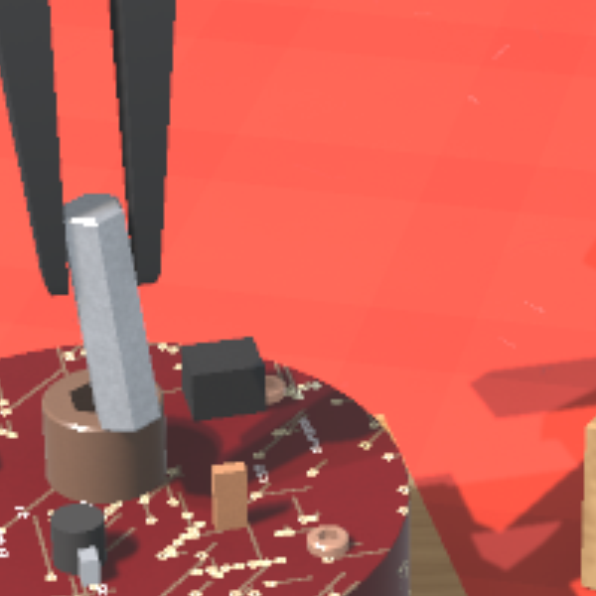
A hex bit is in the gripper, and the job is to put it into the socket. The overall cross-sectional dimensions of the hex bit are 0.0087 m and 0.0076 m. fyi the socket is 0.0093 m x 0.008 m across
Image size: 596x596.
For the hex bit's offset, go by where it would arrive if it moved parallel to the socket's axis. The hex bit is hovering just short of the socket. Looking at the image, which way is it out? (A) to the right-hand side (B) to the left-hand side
A
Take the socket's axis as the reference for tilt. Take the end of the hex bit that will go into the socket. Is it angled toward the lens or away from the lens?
Toward the lens
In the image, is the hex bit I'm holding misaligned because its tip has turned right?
Yes
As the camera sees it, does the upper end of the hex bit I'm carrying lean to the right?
No
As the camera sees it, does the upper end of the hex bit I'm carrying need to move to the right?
Yes
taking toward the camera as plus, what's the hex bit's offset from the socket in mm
+11 mm
